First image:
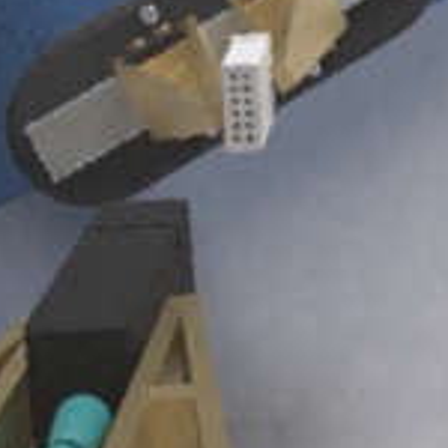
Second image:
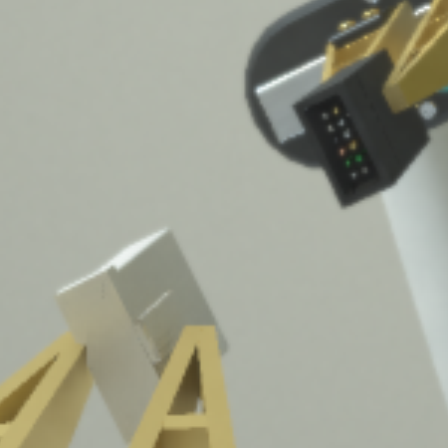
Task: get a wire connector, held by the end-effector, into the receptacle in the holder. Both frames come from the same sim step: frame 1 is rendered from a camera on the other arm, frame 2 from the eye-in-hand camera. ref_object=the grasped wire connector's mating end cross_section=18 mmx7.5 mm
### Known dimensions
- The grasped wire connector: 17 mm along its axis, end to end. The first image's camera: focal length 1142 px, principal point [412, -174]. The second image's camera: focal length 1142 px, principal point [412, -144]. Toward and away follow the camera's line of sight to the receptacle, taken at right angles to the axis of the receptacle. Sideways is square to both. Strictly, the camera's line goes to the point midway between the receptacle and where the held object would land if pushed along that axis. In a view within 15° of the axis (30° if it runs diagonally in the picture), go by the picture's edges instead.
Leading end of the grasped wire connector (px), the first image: [241, 107]
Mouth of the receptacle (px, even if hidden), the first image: [152, 278]
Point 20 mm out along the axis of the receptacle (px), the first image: [182, 214]
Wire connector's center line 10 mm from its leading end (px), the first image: [248, 91]
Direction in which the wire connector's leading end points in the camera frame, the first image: [0.01, 0.09, -1.00]
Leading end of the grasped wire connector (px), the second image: [178, 297]
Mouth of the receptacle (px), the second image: [342, 145]
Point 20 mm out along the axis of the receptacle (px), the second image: [307, 178]
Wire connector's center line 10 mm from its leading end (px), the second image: [143, 330]
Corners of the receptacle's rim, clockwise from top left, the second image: [303, 109], [338, 92], [382, 181], [345, 197]
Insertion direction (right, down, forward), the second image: [0.24, -0.04, 0.97]
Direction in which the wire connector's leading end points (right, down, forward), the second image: [0.23, -0.03, 0.97]
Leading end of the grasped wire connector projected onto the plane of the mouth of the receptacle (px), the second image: [335, 149]
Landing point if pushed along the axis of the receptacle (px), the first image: [164, 278]
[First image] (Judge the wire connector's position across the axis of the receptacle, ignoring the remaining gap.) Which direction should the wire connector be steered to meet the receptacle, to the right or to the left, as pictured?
It should be steered to the left.
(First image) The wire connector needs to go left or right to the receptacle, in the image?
Left
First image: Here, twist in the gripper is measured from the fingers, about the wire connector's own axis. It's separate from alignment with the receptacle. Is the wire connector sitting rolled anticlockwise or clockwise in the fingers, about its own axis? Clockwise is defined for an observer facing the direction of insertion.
Anticlockwise
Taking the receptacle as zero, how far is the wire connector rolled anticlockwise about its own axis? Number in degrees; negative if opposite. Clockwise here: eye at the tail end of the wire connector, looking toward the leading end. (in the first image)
1
